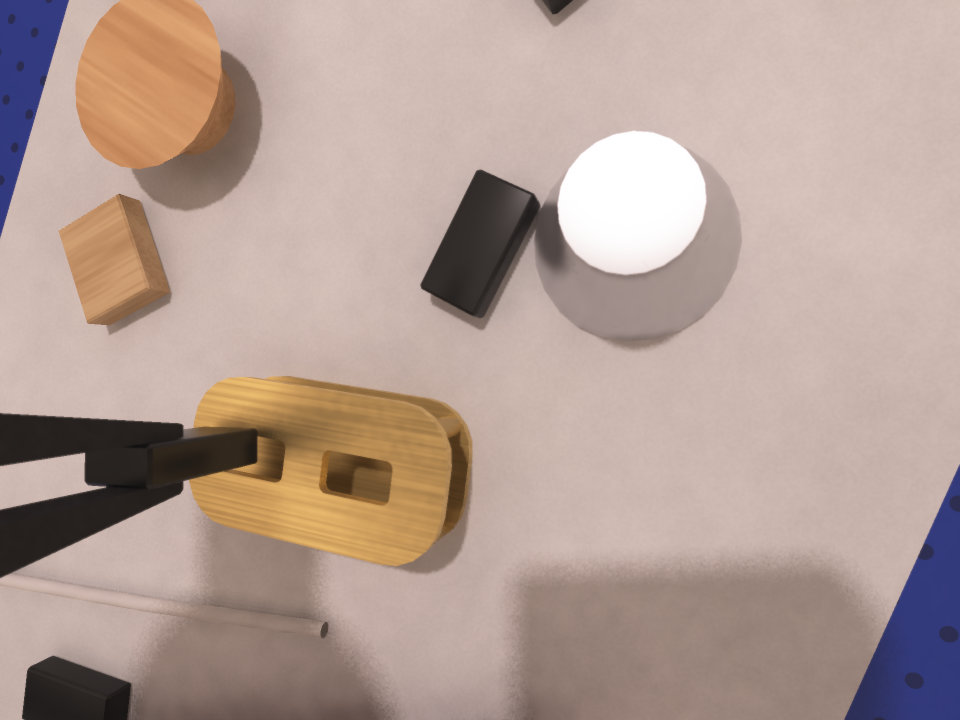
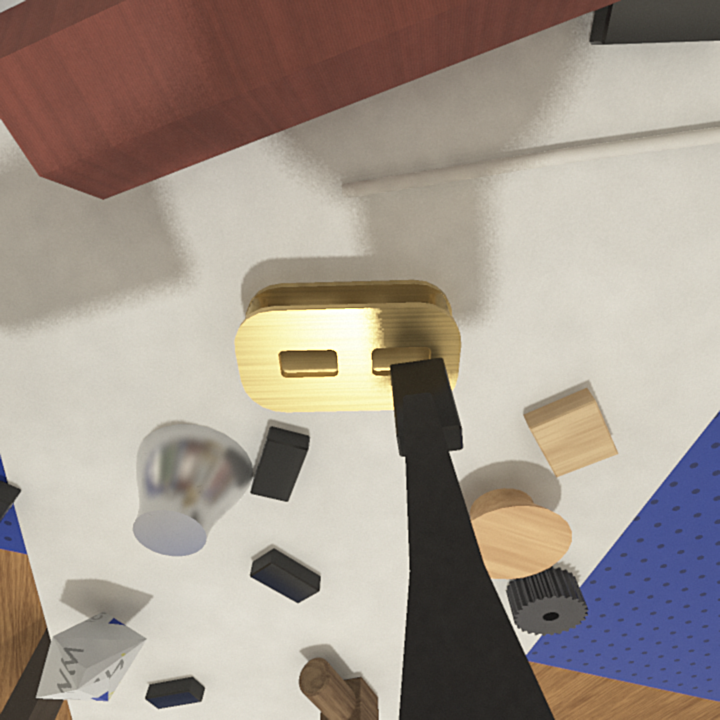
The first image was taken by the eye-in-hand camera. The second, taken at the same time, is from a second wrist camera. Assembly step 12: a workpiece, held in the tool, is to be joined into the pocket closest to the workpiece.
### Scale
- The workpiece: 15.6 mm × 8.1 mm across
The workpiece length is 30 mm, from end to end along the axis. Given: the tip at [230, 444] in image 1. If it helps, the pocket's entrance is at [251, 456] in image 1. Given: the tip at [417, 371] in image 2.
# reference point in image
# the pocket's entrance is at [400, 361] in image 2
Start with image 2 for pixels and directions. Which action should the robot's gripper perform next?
Turn the workpiece 7.7° clockwise, as seen from its tail end. Shift the workpiece 4 mm left and 3 mm closer to the camera. Then guide it straight in.
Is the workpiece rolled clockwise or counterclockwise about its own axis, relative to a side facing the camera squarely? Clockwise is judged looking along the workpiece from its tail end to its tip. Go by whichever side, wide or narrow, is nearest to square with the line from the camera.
Clockwise
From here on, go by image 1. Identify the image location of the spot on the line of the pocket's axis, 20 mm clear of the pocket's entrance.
[186, 471]
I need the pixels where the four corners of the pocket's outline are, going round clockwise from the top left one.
[223, 429], [286, 441], [281, 484], [218, 470]
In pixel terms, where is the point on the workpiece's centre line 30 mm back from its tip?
[117, 465]
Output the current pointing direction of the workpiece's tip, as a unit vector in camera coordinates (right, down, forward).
[0.27, 0.01, 0.96]
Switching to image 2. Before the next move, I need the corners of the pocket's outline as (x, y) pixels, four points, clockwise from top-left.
[371, 348], [431, 346], [429, 374], [371, 376]
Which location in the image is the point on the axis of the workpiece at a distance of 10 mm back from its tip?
[421, 391]
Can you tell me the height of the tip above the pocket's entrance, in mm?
2 mm
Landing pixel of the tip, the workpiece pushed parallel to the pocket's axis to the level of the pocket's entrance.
[416, 367]
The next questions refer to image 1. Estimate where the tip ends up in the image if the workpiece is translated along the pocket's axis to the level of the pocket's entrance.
[235, 443]
